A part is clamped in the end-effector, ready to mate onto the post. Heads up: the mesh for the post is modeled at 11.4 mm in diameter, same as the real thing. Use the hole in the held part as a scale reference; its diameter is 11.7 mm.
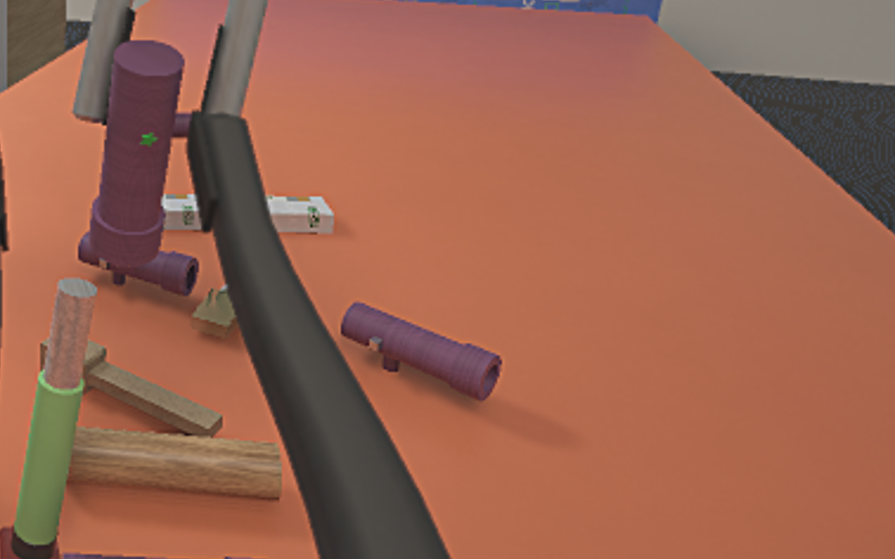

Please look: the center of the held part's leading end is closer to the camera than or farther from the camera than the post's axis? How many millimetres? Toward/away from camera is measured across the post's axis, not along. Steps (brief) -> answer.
Leading end at (124, 243), post at (77, 287)
Gap along the axis ≈ 19.3 mm
Pushed straight on, it lands at (112, 306)
Its miss has a component of 11.2 px closer to the camera
Scale that way ≈ 1.64 px/mm
Offset = 11.2 / 1.64 = 6.8 mm
=> Closer, 6.8 mm
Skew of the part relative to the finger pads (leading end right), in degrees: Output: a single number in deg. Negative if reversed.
0
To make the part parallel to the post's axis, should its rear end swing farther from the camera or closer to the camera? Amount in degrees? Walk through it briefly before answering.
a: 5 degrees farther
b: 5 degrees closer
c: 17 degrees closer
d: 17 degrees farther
If it were straight, the part would be seen about 66° from end-on
It's seen about 49° from end-on
Its rear end leans 66 - 49 = 17° closer to the camera, so its leading end points farther from the camera
=> d
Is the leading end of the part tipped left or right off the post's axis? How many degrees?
Right, 3 degrees
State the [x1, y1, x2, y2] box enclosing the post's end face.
[57, 277, 97, 297]
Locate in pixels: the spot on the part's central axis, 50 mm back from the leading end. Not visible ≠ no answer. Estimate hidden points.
(145, 85)
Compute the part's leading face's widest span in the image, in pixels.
72 px
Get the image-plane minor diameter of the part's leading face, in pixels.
46 px
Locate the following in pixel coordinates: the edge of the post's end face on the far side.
(79, 278)
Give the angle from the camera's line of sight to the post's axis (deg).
63 degrees
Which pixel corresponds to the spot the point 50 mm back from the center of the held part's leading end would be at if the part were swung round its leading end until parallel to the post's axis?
(157, 65)
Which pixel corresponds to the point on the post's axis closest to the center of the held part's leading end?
(88, 226)
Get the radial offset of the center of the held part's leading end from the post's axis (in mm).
12.5 mm
